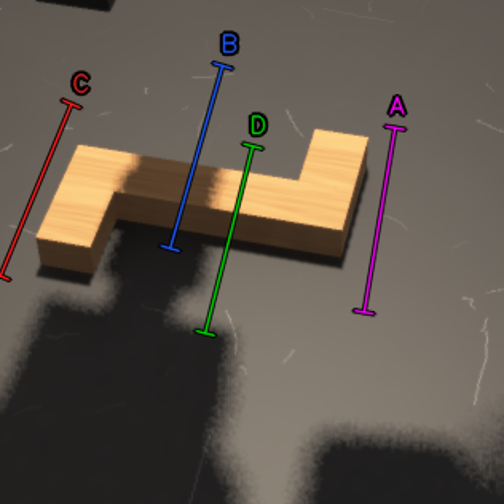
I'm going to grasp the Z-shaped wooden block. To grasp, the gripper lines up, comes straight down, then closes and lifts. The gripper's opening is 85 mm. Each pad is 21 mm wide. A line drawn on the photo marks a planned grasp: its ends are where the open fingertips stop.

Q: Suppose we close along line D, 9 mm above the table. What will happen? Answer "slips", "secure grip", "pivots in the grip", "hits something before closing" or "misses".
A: secure grip
